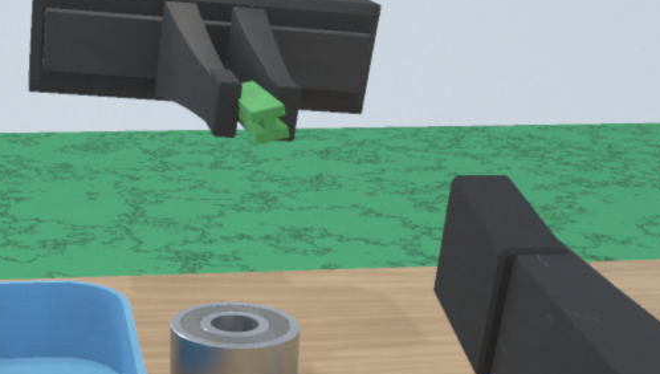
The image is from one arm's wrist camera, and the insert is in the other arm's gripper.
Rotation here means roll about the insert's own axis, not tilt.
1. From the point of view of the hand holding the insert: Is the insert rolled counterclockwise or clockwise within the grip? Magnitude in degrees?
17° clockwise

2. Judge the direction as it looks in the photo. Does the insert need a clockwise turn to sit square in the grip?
Yes

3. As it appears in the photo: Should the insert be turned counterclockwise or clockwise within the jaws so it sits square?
Clockwise
